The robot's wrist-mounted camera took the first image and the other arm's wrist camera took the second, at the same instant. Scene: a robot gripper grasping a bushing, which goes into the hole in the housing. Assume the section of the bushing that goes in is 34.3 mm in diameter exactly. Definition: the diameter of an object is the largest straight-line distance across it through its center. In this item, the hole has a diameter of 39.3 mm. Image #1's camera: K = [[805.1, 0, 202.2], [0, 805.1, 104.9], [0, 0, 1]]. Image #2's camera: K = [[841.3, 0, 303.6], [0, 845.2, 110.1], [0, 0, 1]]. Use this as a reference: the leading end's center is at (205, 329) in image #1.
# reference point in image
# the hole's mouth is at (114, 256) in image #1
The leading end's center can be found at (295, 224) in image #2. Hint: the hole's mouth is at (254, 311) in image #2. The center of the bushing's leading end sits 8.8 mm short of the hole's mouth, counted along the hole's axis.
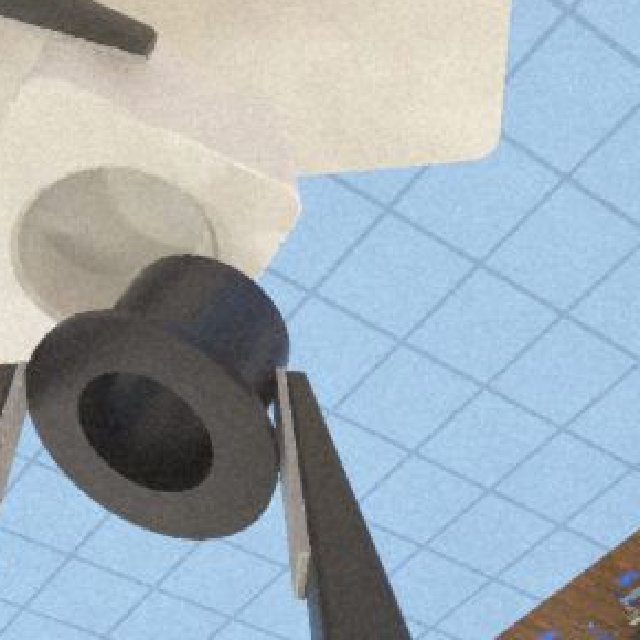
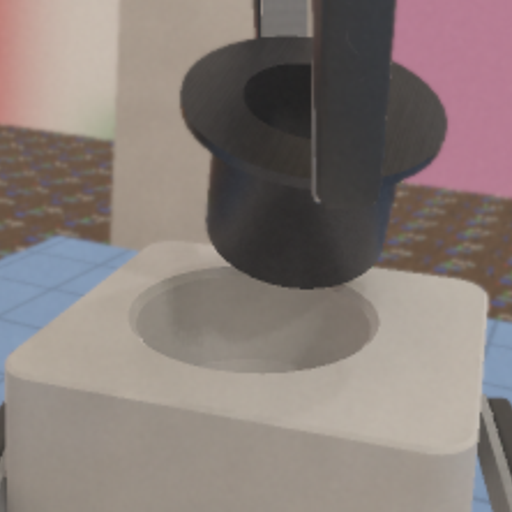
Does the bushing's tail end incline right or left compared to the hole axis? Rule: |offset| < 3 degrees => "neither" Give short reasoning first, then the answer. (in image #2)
Leading end at (295, 224)
20 mm back along its center line: (309, 138)
If it were straight, that would be at (301, 121)
The difference has a component of 7.8 px right
At about 5.48 px/mm, that's 7.8 / 5.48 = 1.4 mm
Its tail end leans asin(1.4 / 20) = 4° that way, so its leading end points left
=> right
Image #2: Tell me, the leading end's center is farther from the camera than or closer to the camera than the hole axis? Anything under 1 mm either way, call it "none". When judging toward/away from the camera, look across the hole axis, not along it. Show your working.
Image #2: leading end at (295, 224), hole at (254, 311)
Image #1: leading end at (205, 329), hole at (114, 256)
Let g be the gap along the axis, d the offset away from image #2's camera, and s the offset to the right in image #2
s ≈ 6.6 mm
In image #2 it looks 16.3 mm out along the axis: 0.91 g + 0.41 d - 0.01 s = 16.3
In image #1 it looks 20.0 mm across the axis (right is positive): 1.0 d - 0.04 s = 20.0
Solving: g = 8.9 mm, d = 20.3 mm
=> farther
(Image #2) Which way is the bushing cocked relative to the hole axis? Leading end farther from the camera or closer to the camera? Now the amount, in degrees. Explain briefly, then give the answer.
If it were straight, the bushing would be seen about 72° from end-on
It's seen about 50° from end-on
Its tail end leans 72 - 50 = 22° closer to the camera, so its leading end points farther from the camera
=> farther, 22 degrees
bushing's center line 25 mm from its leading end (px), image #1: (151, 420)
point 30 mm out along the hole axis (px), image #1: (96, 362)
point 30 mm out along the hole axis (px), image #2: (262, 137)
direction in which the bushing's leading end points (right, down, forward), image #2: [-0.12, 0.84, 0.53]
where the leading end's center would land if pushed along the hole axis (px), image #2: (293, 268)
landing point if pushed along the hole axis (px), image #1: (205, 300)
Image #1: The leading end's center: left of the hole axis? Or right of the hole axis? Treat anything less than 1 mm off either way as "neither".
right
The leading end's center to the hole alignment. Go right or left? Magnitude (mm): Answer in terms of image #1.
left, 19.2 mm
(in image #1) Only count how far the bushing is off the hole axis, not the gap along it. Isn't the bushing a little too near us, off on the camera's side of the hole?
No
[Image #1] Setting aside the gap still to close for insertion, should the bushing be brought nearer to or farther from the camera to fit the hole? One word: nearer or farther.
nearer
